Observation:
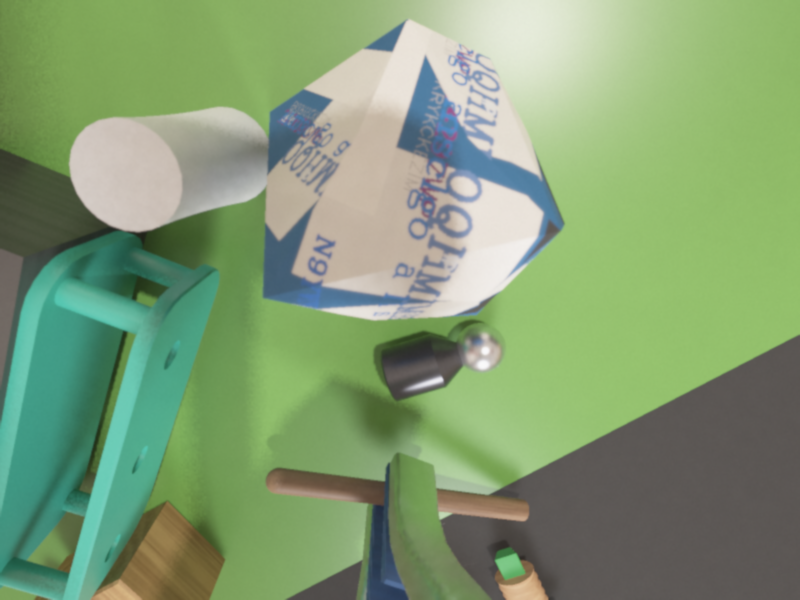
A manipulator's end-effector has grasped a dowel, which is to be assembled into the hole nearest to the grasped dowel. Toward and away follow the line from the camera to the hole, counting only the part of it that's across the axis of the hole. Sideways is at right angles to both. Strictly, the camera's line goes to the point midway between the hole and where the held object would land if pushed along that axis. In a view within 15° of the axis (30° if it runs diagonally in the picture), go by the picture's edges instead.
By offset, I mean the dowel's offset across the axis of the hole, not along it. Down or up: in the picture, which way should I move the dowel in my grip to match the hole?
down

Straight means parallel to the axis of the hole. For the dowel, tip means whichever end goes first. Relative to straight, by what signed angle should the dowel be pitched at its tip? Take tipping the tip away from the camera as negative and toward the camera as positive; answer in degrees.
-9°

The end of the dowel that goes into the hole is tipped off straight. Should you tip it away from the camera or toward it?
away

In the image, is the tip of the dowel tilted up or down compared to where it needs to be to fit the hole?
down

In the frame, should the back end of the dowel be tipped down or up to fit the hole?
down
